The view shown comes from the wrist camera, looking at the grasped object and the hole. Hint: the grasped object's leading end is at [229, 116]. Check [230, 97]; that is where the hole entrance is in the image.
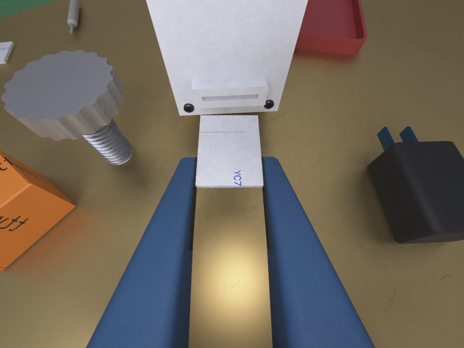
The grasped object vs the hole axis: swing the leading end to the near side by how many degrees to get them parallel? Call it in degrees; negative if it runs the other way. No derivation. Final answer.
-1
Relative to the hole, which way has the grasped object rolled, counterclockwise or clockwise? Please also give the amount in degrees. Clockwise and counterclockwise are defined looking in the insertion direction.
0°
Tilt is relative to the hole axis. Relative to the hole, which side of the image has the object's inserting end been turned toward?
Right
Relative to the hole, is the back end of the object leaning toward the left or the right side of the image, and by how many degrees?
Toward the left side, 4 degrees
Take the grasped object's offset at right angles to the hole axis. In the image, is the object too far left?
Yes
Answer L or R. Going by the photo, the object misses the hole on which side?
L
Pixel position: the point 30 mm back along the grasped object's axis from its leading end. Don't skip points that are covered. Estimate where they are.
[229, 181]
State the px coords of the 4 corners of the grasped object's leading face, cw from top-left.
[200, 114], [257, 114], [257, 118], [201, 118]
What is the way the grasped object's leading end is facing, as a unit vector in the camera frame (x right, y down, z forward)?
[-0.01, -0.90, 0.44]
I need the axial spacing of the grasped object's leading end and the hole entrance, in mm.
10 mm
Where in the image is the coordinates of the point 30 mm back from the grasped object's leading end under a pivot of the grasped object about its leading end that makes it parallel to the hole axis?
[235, 180]
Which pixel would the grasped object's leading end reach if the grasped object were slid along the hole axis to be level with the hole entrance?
[227, 99]
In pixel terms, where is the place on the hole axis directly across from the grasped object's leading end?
[231, 114]
